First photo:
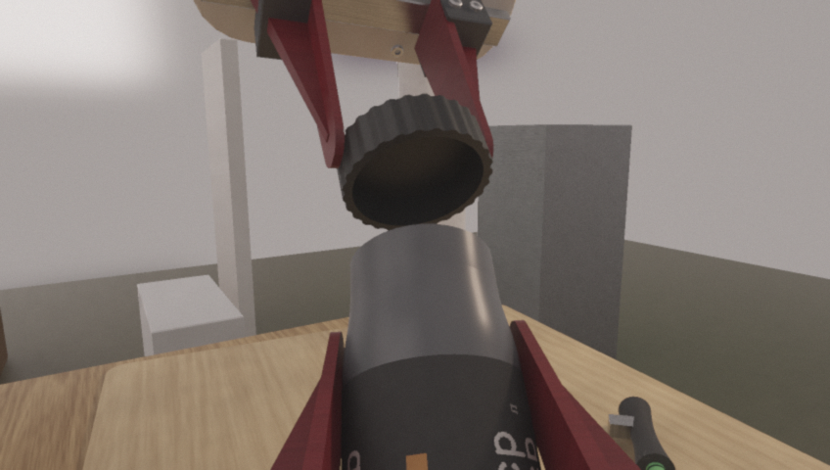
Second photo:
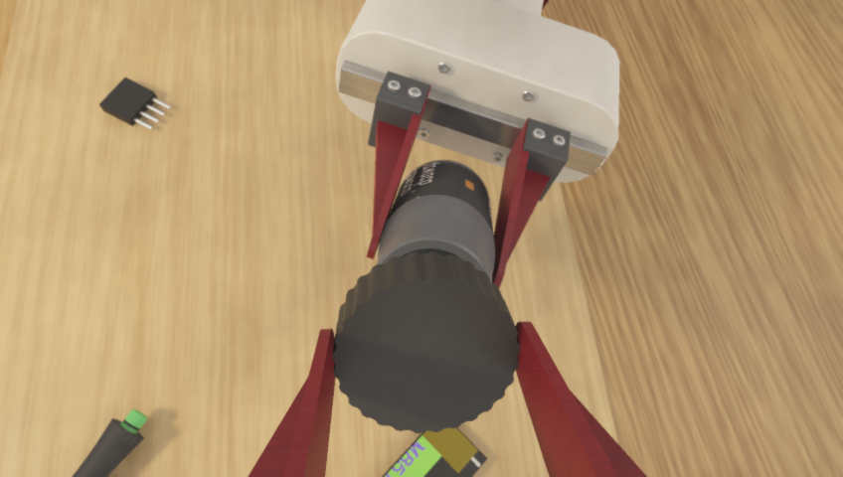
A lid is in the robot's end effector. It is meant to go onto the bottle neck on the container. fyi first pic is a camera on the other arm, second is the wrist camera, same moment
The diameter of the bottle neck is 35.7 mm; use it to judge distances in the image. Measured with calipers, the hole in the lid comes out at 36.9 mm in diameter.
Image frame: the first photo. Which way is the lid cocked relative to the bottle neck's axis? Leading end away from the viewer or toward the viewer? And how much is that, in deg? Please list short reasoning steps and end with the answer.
Leading end at (418, 185)
10 mm back along its center line: (411, 158)
If it were straight, that would be at (416, 158)
The difference has a component of 0.9 px toward the viewer
At about 2.43 px/mm, that's 0.9 / 2.43 = 0.4 mm
Its tail end leans asin(0.4 / 10) = 2° that way, so its leading end points away from the viewer
Answer: Away, 2°
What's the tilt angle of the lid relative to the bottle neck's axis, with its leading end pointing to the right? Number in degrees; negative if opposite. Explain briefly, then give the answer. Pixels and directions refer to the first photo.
Leading end at (418, 185)
10 mm back along its center line: (411, 158)
If it were straight, that would be at (416, 158)
The difference has a component of 5.1 px to the left
At about 3.5 px/mm, that's 5.1 / 3.5 = 1.5 mm
Its tail end leans asin(1.5 / 10) = 9° that way, so its leading end points to the right
Answer: 9
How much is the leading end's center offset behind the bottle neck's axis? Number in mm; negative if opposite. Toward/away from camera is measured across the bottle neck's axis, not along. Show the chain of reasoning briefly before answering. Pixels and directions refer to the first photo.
The first photo: leading end at (418, 185), bottle neck at (420, 264)
The second photo: leading end at (423, 329), bottle neck at (430, 294)
Let g be the gap along the axis, d the offset away from the first photo's camera, and s the offset to the right in the first photo
s ≈ 1.5 mm
In the first photo it looks 21.5 mm out along the axis: 0.85 g - 0.53 d = 21.5
In the second photo it looks 8.6 mm out along the axis: 0.49 g + 0.84 d - 0.23 s = 8.6
Solving: g = 23.4 mm, d = -3.0 mm
Answer: -3.0
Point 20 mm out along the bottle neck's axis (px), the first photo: (414, 202)
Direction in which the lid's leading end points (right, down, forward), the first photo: [0.22, 0.81, -0.54]
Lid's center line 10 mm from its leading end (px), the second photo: (426, 353)
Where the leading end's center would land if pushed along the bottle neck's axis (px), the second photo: (429, 284)
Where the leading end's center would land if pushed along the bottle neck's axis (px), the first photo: (426, 257)
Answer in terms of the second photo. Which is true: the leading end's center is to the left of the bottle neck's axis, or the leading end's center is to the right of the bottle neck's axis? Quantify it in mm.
Left, 0.7 mm
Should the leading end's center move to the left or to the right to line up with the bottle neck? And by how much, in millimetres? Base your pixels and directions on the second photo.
Right, 0.7 mm
